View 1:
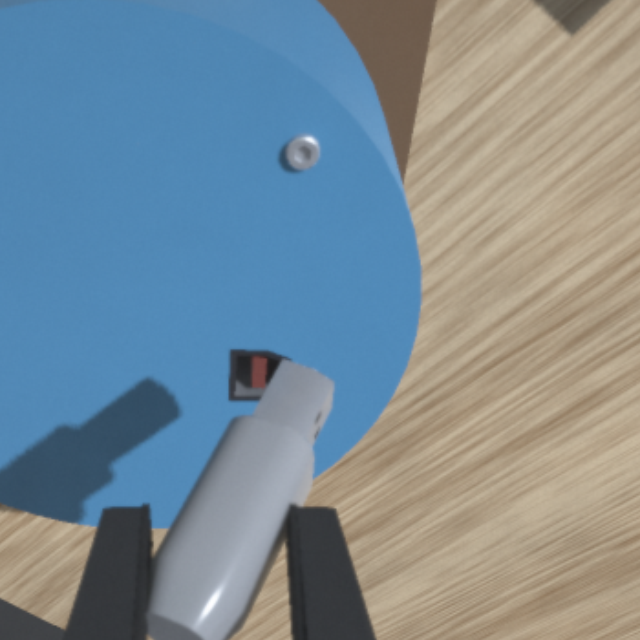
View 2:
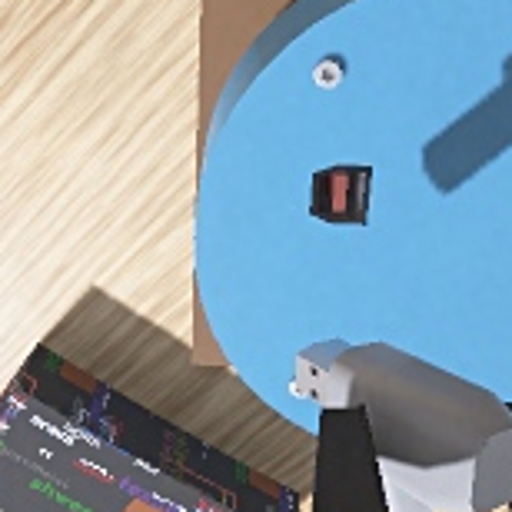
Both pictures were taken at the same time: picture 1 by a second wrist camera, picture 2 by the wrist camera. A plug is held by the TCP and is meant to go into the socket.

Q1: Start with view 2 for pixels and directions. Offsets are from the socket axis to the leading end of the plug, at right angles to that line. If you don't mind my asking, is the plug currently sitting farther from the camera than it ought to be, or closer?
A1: farther
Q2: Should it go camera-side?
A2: Yes.
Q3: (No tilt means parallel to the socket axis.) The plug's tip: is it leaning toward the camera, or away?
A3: away
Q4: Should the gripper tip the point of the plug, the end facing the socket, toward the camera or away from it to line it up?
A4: Toward the camera
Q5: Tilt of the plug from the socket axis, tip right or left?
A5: left
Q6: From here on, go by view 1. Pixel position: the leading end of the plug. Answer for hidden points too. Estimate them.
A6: (308, 385)
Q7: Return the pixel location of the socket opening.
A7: (259, 376)
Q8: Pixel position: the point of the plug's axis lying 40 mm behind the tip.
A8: (175, 637)
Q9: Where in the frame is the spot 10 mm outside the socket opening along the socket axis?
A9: (261, 415)
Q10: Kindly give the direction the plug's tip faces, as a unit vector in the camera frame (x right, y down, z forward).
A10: [0.43, -0.80, 0.43]
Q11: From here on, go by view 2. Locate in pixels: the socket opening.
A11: (340, 194)
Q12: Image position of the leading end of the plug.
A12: (316, 366)
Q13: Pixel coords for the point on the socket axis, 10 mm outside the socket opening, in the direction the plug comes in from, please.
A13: (348, 216)
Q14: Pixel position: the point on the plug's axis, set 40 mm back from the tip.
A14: (499, 471)
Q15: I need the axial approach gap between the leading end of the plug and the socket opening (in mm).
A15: 25 mm
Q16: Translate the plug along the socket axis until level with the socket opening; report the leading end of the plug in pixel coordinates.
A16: (304, 290)
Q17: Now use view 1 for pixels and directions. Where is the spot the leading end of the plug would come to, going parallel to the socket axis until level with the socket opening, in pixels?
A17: (297, 280)
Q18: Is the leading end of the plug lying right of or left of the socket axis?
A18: right
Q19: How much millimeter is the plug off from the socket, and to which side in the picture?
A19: 7 mm to the right
